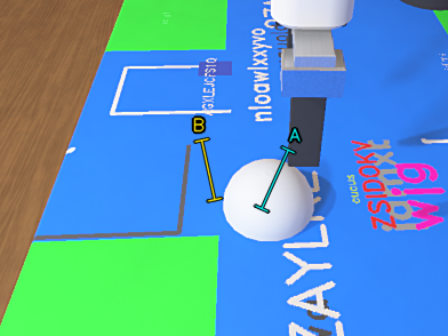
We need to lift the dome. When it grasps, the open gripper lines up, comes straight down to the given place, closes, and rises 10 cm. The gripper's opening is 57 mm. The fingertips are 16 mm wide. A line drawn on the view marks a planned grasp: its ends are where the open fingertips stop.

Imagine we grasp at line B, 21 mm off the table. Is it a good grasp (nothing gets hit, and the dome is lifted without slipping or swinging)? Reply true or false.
false
